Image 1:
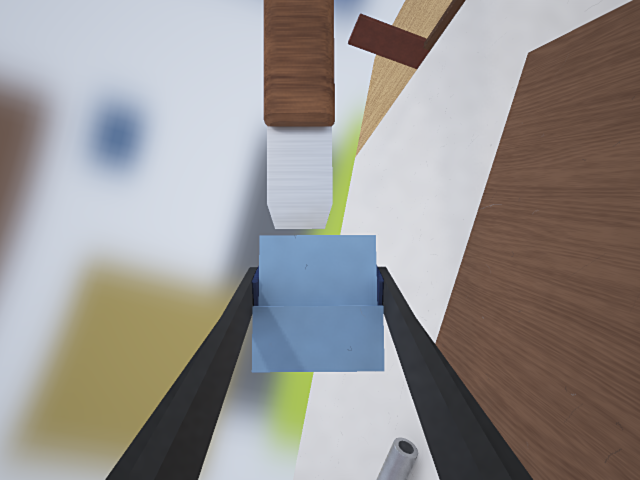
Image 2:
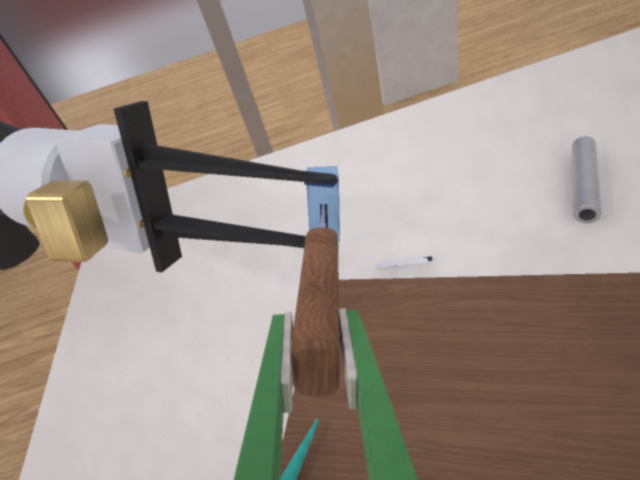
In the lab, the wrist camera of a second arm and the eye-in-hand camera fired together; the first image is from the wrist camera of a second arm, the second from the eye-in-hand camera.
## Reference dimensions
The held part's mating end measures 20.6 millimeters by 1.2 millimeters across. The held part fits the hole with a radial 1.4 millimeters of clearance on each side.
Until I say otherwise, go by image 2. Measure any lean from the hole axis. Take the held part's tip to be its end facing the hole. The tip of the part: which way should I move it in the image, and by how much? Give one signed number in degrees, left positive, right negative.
2.5°
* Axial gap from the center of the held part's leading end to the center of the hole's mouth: 3.0 mm

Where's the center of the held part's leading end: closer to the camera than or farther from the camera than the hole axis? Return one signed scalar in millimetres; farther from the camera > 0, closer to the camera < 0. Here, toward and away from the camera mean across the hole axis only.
-5.6

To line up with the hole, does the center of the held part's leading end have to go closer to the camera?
No
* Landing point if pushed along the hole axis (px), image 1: (300, 238)
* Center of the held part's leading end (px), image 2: (324, 217)
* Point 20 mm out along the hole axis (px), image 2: (325, 242)
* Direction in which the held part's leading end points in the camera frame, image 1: [0.01, 1.00, -0.07]
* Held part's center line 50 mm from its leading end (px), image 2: (321, 269)
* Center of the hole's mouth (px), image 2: (324, 224)
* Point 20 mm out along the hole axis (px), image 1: (317, 175)
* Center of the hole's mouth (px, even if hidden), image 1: (317, 238)
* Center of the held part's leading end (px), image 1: (300, 228)

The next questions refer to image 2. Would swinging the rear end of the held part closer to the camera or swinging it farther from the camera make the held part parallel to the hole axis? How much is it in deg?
Farther, 0.2 deg

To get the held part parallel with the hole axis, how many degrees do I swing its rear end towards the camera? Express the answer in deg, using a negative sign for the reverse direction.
-0.2
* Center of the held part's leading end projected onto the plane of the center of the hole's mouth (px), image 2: (324, 214)
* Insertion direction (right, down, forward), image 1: [0.00, 0.99, -0.11]
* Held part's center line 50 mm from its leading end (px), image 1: (299, 74)

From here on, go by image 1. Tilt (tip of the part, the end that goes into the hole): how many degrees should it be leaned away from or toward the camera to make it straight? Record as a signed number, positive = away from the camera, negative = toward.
-2.5°
